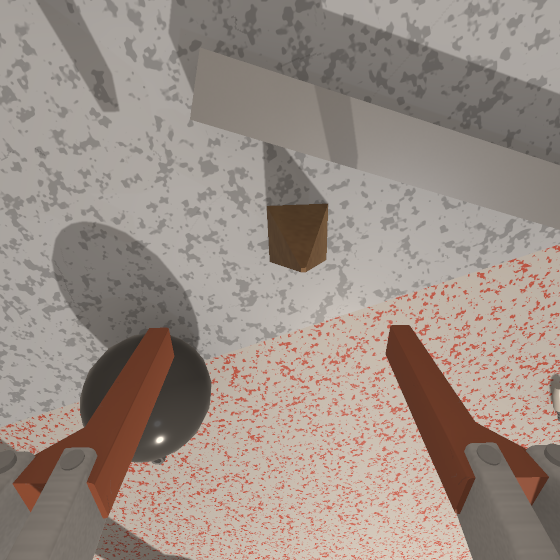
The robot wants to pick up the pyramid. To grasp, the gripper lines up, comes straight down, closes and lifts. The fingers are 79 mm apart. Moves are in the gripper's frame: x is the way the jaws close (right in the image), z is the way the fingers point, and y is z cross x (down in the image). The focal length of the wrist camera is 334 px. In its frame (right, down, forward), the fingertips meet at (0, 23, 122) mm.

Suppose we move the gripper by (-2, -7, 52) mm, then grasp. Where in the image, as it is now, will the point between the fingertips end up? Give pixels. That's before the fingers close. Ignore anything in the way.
(275, 264)

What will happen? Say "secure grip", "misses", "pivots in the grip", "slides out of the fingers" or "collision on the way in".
secure grip

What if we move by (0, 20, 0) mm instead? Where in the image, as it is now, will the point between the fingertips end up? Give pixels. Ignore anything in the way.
(280, 383)

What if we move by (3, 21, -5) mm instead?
(288, 395)

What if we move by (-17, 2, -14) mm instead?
(228, 372)

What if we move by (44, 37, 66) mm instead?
(353, 320)

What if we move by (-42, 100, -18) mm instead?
(190, 541)

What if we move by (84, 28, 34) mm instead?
(448, 341)
